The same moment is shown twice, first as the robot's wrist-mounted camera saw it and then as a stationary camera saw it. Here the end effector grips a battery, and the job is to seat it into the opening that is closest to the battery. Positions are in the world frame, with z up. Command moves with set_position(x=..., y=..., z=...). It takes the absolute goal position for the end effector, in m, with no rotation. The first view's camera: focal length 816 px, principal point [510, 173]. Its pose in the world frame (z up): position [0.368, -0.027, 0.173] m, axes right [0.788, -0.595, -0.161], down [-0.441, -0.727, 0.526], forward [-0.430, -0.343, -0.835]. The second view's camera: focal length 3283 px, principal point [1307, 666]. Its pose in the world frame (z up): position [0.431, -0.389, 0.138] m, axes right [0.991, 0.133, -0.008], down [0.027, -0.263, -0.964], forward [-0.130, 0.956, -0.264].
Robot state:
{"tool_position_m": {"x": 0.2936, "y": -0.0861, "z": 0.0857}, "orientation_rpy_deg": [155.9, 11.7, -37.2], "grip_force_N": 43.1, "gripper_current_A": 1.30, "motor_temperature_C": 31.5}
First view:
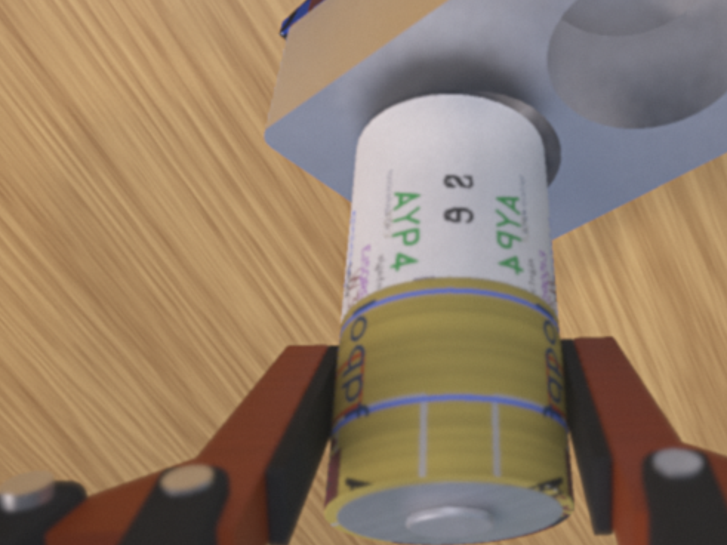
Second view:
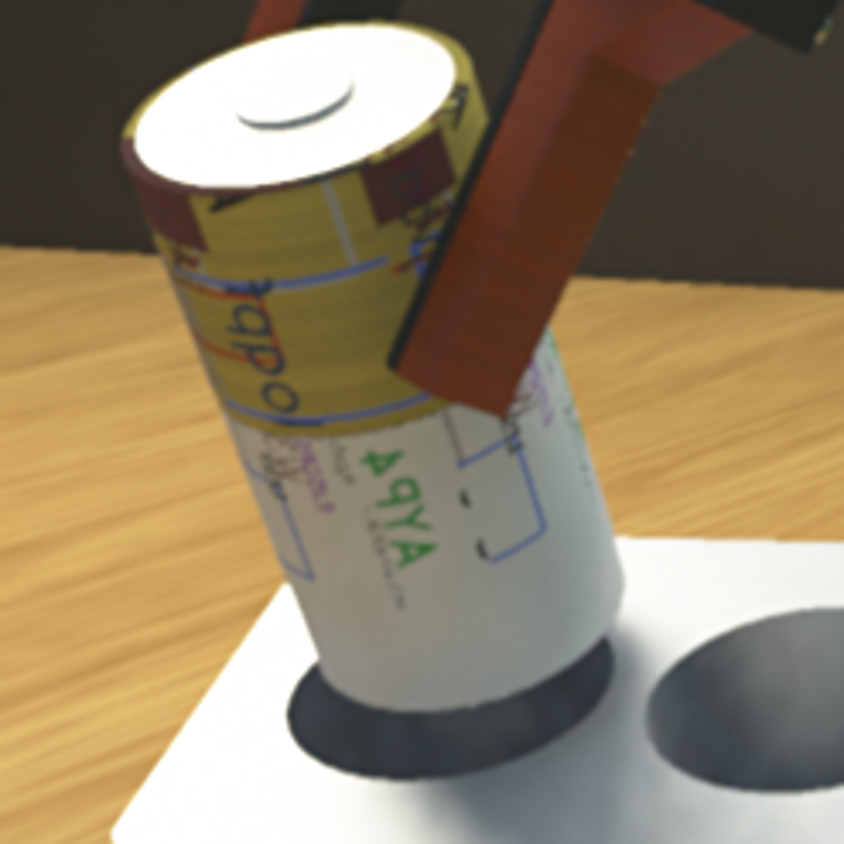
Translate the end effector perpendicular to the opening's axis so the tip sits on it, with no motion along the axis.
set_position(x=0.2925, y=-0.0923, z=0.0836)
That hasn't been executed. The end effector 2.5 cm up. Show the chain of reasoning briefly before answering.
Now at {"x": 0.2936, "y": -0.0861, "z": 0.0857}
Move by {"x": 0.0000, "y": 0.0000, "z": 0.0250}
x: 0.2936 + 0.0000 = 0.2936
y: -0.0861 + 0.0000 = -0.0861
z: 0.0857 + 0.0250 = 0.1107
Answer: set_position(x=0.2936, y=-0.0861, z=0.1107)
